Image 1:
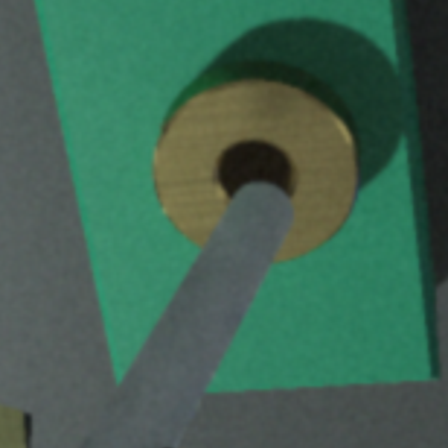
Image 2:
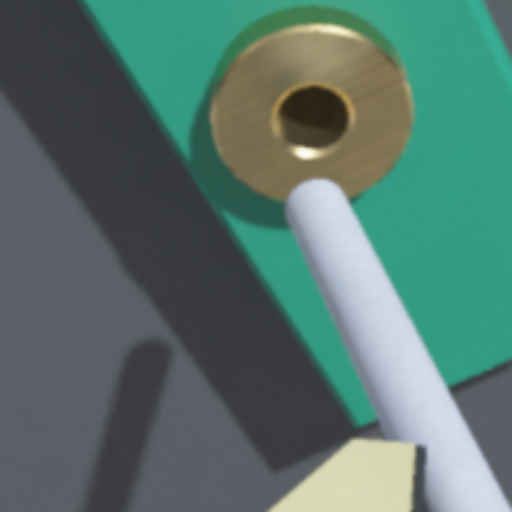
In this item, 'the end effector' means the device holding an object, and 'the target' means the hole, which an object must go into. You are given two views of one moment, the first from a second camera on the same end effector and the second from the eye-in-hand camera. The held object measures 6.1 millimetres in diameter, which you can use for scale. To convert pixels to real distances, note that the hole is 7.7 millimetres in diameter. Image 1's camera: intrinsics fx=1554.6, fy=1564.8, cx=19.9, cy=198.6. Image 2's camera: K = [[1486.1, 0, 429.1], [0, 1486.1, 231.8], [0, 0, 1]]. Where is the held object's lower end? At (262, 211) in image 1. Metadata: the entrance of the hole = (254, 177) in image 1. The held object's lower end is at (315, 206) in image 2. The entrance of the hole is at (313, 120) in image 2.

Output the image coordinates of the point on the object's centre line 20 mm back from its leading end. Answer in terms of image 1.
(206, 310)

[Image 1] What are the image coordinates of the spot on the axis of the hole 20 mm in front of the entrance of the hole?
(239, 277)

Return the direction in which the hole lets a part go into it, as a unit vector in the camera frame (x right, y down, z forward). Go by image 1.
[0.20, -0.47, 0.86]

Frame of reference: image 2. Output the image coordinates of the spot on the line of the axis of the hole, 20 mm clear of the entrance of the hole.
(326, 217)

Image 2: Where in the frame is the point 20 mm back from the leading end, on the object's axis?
(369, 317)

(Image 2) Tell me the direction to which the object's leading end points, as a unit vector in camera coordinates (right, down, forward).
[-0.30, -0.50, 0.81]

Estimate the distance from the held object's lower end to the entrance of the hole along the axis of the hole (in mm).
12.5 mm

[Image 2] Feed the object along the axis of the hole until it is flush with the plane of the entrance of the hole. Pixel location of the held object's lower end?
(308, 147)

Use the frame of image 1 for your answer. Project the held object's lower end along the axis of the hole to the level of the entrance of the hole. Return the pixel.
(270, 152)

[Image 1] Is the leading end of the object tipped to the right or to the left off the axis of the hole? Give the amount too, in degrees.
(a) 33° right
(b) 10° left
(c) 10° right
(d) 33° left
c

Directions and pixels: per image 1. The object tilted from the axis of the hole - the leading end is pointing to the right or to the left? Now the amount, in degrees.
Right, 10°

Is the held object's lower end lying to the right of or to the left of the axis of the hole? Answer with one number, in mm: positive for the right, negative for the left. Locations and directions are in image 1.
1.2

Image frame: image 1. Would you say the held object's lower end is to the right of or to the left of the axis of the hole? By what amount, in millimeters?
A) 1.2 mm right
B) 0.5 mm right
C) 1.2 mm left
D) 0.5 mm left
A

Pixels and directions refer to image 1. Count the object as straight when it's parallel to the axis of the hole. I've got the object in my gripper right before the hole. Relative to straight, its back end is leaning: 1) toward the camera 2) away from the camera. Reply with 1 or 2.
1

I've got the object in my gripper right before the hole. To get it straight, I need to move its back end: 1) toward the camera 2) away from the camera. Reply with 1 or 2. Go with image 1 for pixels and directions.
2

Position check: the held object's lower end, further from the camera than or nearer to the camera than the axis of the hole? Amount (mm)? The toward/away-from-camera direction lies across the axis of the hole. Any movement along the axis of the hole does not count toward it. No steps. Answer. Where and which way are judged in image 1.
Nearer, 3.0 mm

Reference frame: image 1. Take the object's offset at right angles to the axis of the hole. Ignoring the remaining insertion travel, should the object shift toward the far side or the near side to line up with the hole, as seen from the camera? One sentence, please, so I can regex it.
It should shift toward the far side.

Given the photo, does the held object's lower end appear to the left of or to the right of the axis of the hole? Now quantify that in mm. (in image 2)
Left, 0.9 mm

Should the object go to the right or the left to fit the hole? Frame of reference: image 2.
It should go to the right.
